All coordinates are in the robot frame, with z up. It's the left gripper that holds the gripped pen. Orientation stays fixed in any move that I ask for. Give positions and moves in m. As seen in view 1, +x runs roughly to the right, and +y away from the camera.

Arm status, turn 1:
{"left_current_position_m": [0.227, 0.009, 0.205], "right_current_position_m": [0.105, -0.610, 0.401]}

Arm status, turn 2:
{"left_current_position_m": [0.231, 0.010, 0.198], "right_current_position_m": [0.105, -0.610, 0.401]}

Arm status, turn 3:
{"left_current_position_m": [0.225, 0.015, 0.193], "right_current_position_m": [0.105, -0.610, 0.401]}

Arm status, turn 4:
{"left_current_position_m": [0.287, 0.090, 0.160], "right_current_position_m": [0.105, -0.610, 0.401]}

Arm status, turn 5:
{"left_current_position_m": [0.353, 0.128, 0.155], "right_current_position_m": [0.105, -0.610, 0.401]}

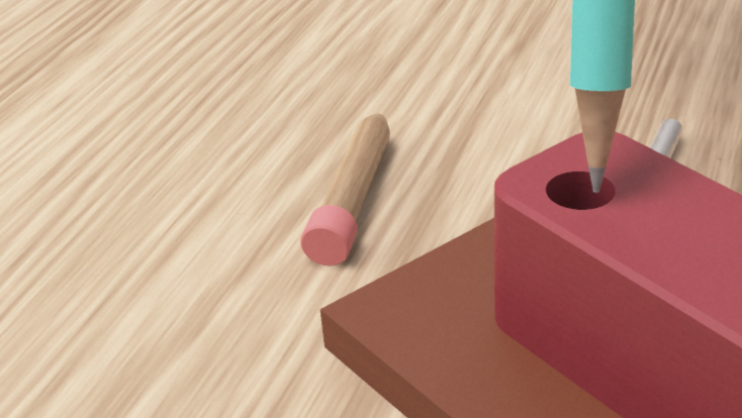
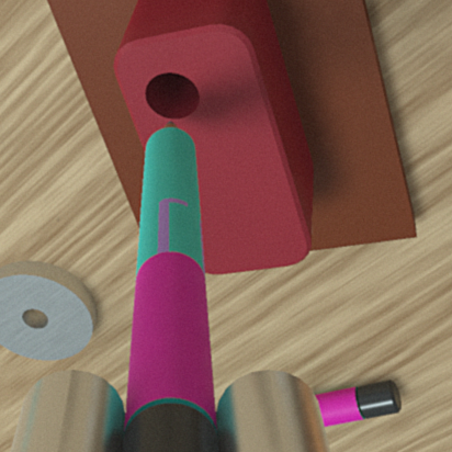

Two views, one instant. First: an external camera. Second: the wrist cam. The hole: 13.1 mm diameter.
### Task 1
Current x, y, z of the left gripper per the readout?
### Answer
[0.353, 0.128, 0.155]
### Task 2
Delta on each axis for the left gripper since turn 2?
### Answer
[0.122, 0.118, -0.043]
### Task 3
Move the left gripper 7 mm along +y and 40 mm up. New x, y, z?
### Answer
[0.353, 0.135, 0.195]
